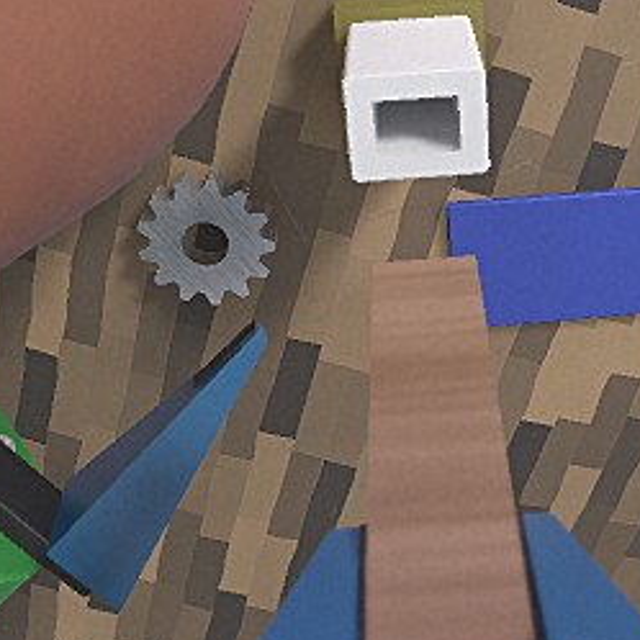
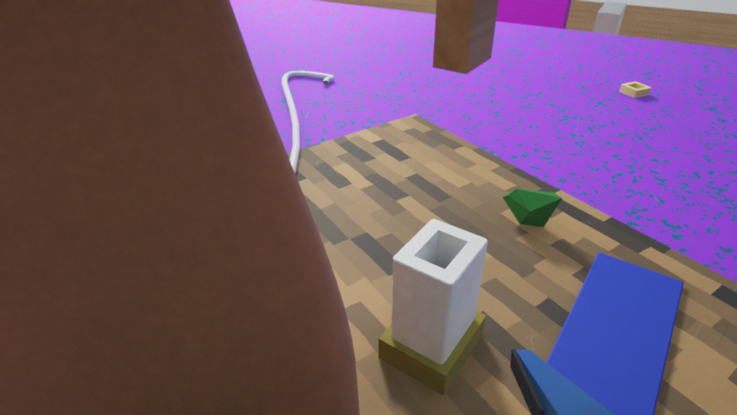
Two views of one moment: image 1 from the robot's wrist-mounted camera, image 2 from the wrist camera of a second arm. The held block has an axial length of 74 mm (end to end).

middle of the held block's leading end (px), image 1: (426, 287)
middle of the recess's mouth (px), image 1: (416, 126)
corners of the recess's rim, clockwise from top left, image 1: (371, 101), (458, 95), (461, 150), (376, 156)
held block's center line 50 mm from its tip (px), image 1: (441, 517)
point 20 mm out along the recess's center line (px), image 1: (420, 166)
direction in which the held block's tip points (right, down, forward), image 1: [-0.03, -0.39, 0.92]
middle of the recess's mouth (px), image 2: (441, 248)
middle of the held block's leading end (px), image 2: (462, 62)
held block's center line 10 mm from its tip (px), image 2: (466, 21)
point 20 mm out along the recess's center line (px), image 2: (446, 198)
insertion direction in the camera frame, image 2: [0.01, 0.82, 0.57]
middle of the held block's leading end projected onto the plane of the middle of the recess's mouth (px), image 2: (443, 250)
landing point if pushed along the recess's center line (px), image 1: (414, 130)
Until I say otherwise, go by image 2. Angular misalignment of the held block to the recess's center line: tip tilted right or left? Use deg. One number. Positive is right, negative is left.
0.2
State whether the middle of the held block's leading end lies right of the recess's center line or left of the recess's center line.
right
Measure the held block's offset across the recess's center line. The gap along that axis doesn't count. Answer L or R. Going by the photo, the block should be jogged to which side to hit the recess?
L
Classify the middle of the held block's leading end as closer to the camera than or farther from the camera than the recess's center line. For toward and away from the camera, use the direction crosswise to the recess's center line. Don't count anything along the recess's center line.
closer
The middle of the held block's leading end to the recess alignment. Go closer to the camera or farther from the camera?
farther
